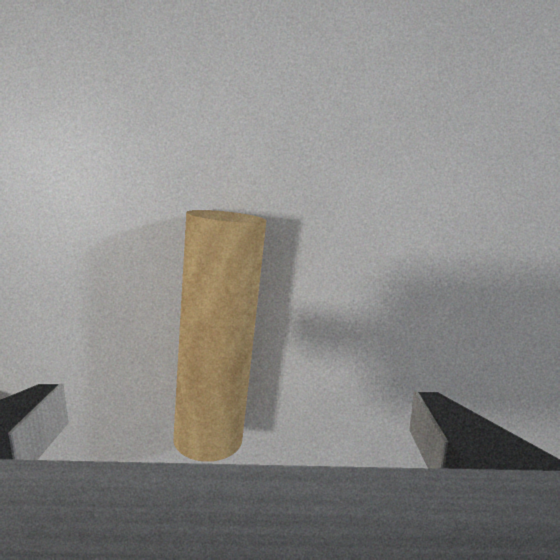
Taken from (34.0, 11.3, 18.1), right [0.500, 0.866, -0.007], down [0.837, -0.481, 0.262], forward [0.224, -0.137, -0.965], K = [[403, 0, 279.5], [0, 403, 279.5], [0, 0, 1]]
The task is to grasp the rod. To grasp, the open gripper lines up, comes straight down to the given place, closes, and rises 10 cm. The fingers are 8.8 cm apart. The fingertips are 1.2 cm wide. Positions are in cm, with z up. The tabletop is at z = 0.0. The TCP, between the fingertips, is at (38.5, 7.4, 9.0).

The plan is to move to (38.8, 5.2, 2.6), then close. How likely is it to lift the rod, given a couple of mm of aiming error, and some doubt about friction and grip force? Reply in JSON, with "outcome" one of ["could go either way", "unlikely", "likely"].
{"outcome": "unlikely"}
